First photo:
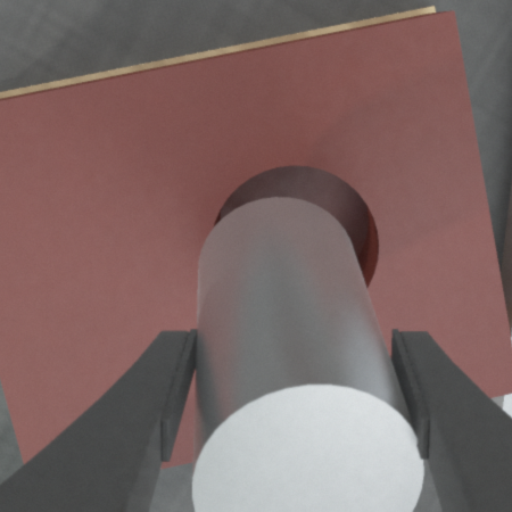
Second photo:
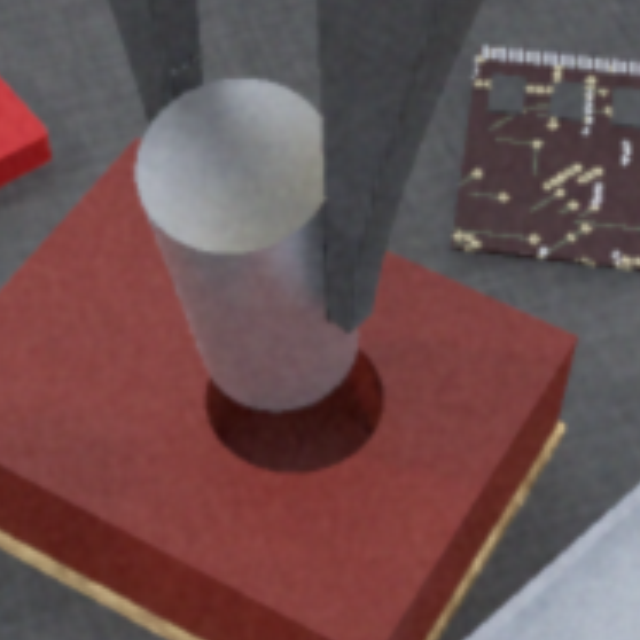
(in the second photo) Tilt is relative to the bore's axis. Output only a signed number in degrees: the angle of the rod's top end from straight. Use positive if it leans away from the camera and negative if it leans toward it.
-11.7

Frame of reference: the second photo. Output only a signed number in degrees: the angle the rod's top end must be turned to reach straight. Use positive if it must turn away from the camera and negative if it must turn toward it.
11.7

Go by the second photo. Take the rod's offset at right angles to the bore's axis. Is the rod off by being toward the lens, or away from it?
Away from the lens, 2.2 mm.

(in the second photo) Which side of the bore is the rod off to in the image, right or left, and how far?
Left, 2.1 mm

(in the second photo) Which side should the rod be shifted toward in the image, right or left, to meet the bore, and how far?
Right, 2.1 mm

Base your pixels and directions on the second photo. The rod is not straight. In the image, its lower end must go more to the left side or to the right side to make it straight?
left

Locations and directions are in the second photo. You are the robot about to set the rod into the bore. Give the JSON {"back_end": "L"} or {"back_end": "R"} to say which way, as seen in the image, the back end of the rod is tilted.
{"back_end": "L"}

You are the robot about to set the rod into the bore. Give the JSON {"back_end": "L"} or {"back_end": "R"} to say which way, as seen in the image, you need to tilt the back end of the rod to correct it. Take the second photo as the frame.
{"back_end": "R"}
